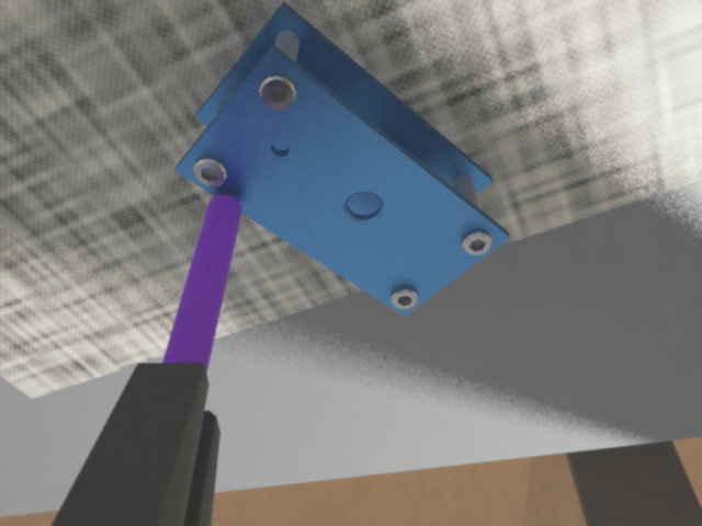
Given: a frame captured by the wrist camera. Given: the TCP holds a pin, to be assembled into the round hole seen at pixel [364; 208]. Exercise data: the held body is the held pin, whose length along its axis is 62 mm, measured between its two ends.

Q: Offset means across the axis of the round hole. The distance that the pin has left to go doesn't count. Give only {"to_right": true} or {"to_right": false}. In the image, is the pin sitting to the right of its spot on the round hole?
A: {"to_right": false}
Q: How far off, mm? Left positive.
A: 30 mm
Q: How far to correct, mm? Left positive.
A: -30 mm
